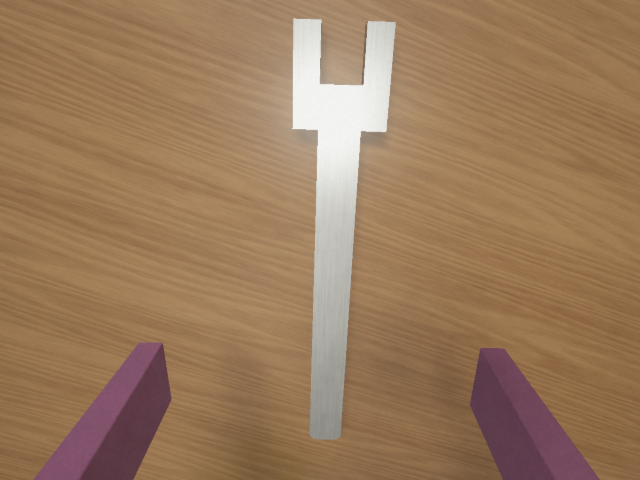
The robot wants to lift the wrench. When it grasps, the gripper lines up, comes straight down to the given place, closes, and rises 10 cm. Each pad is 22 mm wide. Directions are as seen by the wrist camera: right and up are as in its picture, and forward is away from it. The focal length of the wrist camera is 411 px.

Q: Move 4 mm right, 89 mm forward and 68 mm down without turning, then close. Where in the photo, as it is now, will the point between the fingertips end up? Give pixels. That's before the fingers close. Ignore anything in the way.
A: (328, 449)

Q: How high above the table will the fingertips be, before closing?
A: 6 mm

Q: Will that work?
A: No.

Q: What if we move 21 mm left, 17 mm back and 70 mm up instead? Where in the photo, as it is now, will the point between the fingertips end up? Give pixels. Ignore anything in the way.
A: (242, 130)

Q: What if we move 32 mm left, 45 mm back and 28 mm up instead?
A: (159, 307)
